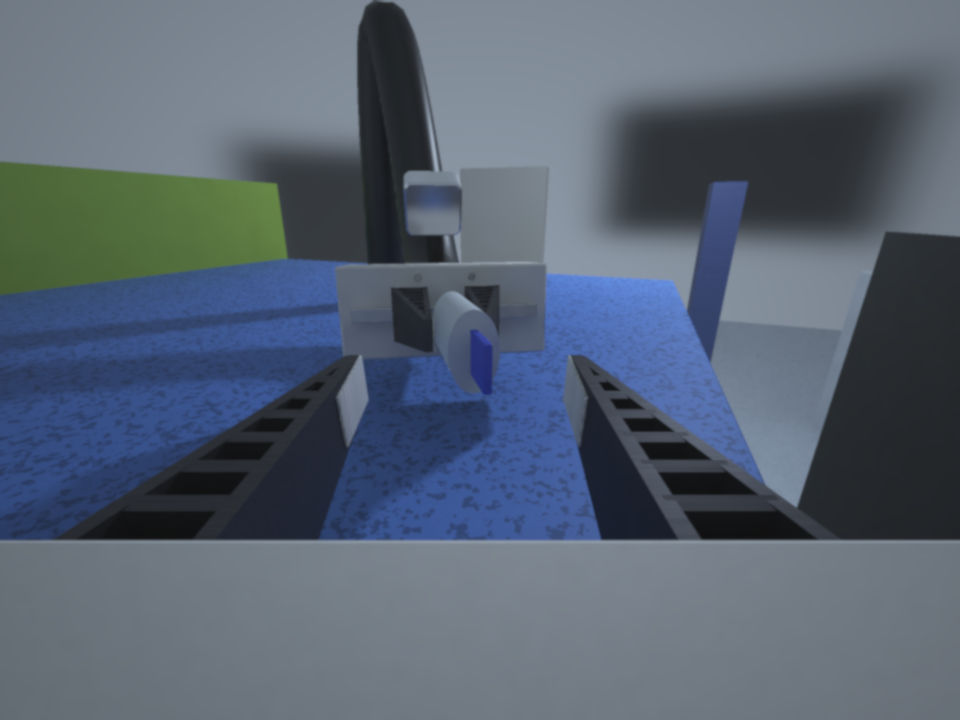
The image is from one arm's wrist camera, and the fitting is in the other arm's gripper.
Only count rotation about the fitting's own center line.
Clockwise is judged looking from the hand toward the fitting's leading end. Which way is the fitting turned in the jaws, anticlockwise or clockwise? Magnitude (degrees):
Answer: 0°
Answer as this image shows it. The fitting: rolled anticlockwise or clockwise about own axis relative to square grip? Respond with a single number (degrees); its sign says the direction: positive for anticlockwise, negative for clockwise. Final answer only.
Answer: 0
